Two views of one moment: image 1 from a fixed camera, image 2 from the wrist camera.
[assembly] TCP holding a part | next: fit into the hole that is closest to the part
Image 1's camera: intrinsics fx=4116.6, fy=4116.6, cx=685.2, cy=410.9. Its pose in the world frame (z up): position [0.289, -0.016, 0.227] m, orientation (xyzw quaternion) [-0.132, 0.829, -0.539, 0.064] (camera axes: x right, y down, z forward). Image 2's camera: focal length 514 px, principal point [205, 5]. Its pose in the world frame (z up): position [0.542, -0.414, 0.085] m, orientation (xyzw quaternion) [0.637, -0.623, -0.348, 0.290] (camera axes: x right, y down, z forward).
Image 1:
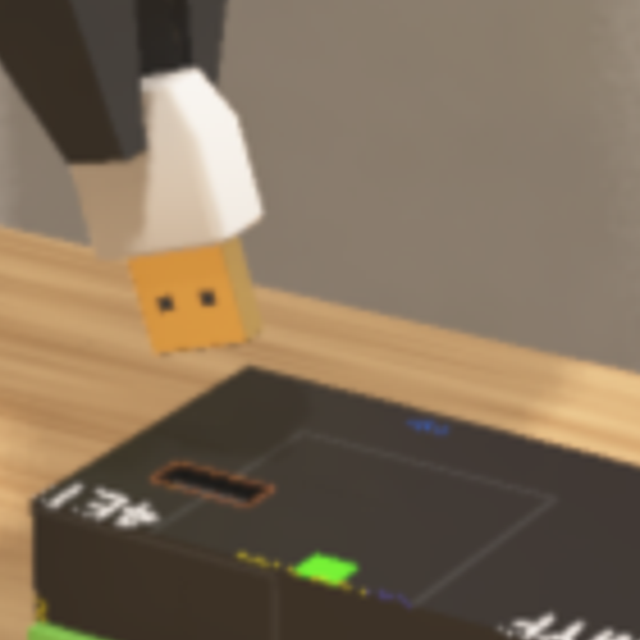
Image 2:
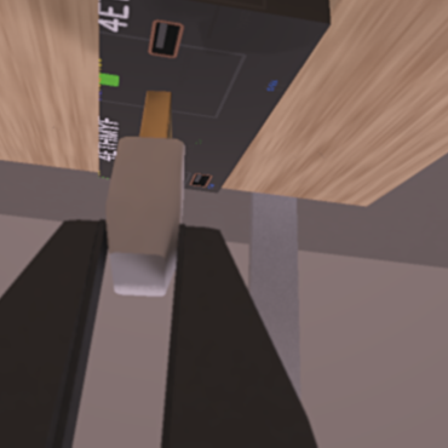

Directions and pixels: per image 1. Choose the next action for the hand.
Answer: Swing the part's tail end 14° right and 10° towards the camera, pivoting on its tip. Roll it 8° clockwise, as seen from its tail end. Move the part 1.4 mm towards the camera. Then guide it straight in.

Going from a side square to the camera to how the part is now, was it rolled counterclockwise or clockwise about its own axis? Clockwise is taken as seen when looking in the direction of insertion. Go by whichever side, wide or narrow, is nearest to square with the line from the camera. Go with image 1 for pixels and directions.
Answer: Clockwise
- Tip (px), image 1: [209, 343]
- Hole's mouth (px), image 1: [212, 484]
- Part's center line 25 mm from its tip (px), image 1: [148, 126]
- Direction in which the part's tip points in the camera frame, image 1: [0.23, 0.93, 0.27]
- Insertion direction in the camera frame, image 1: [-0.04, 0.91, 0.41]
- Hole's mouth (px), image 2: [165, 39]
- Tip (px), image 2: [160, 113]
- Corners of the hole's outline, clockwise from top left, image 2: [156, 21], [181, 25], [173, 56], [150, 52]
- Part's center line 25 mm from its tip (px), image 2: [142, 243]
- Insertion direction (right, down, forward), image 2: [0.08, -0.80, 0.59]
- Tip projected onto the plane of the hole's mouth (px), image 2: [171, 38]
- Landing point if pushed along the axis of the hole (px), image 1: [210, 478]
